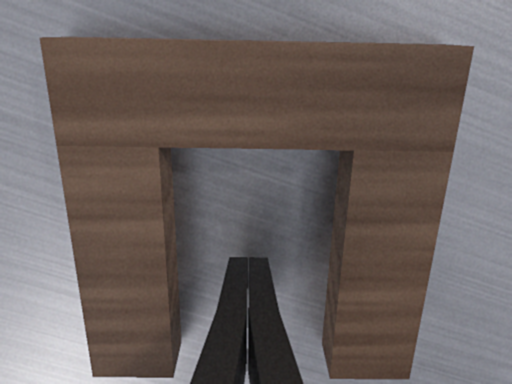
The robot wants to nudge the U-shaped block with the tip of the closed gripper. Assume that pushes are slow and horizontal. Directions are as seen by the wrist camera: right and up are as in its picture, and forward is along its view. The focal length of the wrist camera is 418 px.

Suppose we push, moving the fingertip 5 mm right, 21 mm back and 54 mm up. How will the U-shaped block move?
It slides along with almost no turn.

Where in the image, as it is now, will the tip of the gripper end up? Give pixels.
(270, 53)

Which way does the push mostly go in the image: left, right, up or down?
up

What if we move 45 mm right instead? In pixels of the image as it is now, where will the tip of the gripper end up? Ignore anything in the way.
(419, 288)
